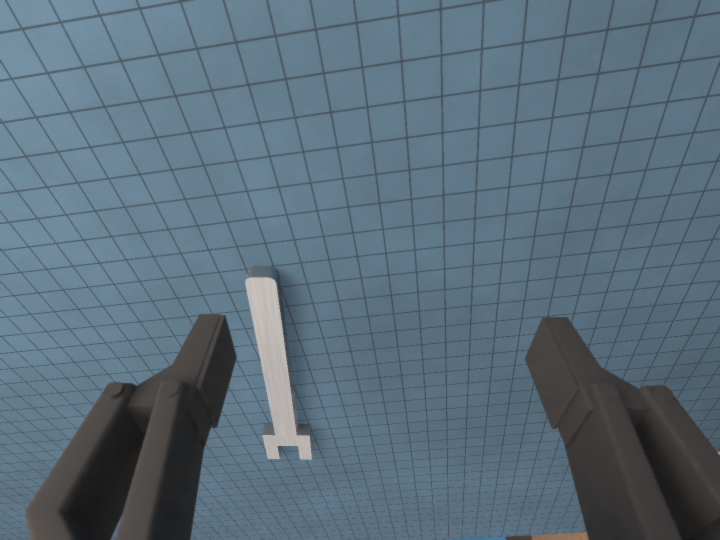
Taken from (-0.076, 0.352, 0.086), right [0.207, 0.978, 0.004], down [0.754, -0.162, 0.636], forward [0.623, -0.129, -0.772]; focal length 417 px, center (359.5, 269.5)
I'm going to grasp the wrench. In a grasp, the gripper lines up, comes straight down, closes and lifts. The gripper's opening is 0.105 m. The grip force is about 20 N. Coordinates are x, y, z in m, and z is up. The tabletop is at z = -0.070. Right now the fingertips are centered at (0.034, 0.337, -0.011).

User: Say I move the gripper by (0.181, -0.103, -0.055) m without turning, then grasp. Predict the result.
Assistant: It's held firmly, and lifts cleanly.
